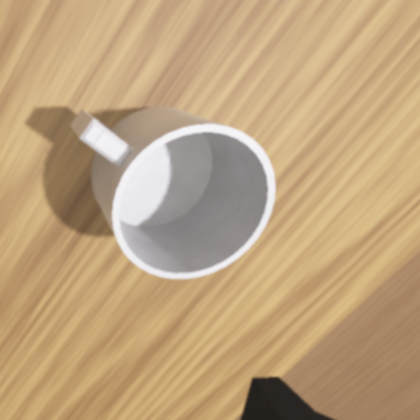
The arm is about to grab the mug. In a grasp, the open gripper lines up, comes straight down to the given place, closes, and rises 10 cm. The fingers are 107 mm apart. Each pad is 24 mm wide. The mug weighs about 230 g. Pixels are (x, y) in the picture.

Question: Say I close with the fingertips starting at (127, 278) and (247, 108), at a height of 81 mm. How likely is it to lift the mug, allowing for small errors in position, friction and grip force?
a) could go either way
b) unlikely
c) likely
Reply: a
